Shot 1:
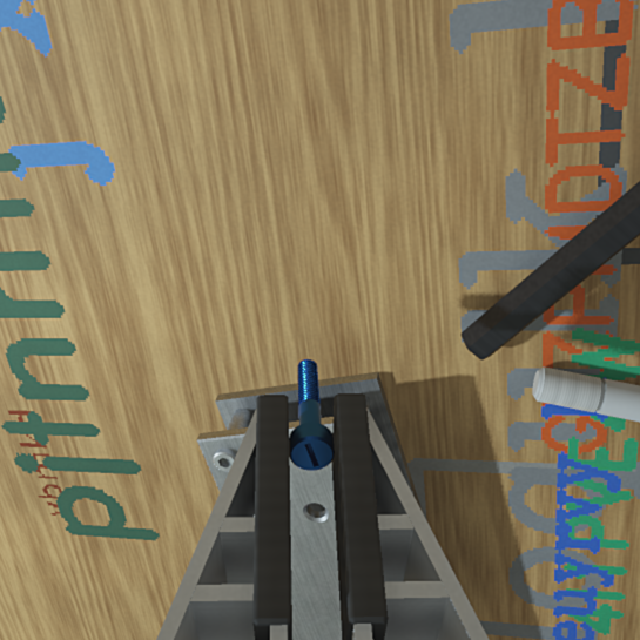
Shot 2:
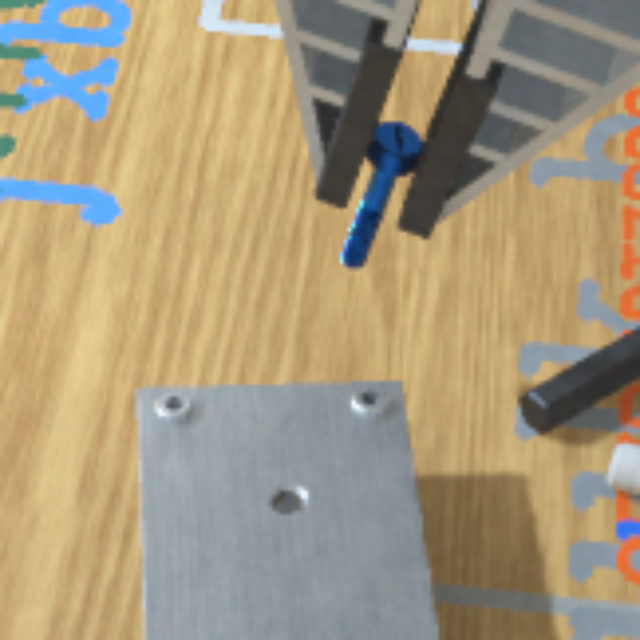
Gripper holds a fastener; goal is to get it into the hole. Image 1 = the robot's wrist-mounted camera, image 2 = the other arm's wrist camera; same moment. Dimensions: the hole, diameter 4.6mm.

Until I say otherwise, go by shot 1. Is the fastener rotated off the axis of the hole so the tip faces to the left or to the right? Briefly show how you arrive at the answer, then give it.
Tip at (307, 366)
20 mm back along its center line: (310, 434)
If it were straight, that would be at (285, 432)
The difference has a component of 25.0 px to the right
At about 5.83 px/mm, that's 25.0 / 5.83 = 4.3 mm
Its back end leans asin(4.3 / 20) = 12° that way, so its tip points to the left
Final answer: Left
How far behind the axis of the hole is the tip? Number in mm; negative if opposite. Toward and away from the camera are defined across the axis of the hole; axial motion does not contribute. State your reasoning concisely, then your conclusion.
Shot 1: tip at (307, 366), hole at (315, 512)
Shot 2: tip at (352, 260), hole at (288, 499)
Let g be the gap along the axis, d the offset away from shot 1's camera, and s the offset to the right in shot 1
s ≈ -9.9 mm
In shot 1 it looks -25.8 mm out along the axis: 0.72 g + 0.7 d + 0.03 s = -25.8
In shot 2 it looks 37.0 mm out along the axis: 0.66 g - 0.68 d - 0.3 s = 37.0
Solving: g = 6.8 mm, d = -43.4 mm
Final answer: -43.4
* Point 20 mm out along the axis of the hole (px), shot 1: (298, 582)
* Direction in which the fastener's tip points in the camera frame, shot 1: [0.00, -0.49, 0.87]
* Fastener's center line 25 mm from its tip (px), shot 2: (398, 138)
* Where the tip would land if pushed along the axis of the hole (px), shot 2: (350, 293)
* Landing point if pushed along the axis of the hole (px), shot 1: (313, 348)
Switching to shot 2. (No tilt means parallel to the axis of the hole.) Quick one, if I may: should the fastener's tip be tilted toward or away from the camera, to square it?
Toward
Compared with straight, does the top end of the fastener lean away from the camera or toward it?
toward
